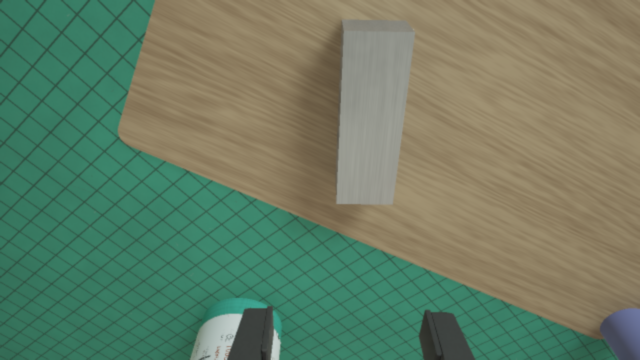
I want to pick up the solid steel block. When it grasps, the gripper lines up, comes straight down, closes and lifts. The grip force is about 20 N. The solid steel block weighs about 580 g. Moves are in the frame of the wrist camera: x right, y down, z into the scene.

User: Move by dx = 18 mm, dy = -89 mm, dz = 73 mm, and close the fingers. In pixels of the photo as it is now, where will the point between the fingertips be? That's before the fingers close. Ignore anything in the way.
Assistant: (377, 72)

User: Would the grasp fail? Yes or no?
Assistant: Yes
